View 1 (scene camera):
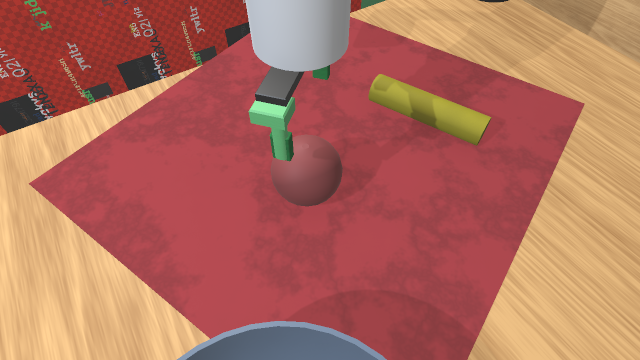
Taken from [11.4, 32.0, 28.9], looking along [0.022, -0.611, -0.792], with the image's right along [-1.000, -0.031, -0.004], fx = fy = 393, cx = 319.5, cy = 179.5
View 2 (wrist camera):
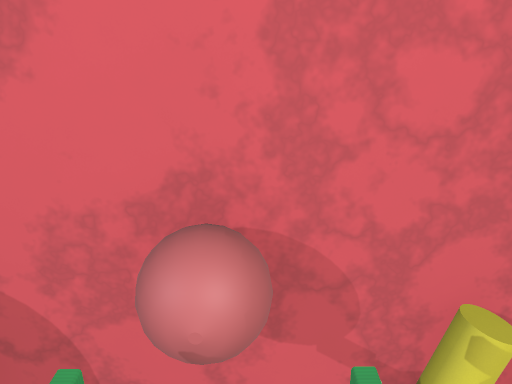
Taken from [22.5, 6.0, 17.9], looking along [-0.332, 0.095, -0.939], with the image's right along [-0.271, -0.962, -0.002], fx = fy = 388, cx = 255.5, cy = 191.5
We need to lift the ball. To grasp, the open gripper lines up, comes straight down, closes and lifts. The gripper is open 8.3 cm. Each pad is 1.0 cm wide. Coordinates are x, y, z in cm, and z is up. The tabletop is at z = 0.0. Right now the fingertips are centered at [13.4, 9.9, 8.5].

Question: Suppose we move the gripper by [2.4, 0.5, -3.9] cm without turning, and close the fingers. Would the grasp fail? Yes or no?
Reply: Yes

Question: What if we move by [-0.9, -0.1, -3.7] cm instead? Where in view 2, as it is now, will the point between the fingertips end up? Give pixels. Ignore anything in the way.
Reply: [234, 325]

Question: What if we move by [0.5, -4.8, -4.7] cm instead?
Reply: [334, 258]

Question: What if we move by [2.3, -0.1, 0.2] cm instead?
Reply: [197, 329]

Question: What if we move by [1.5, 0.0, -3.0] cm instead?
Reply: [212, 287]
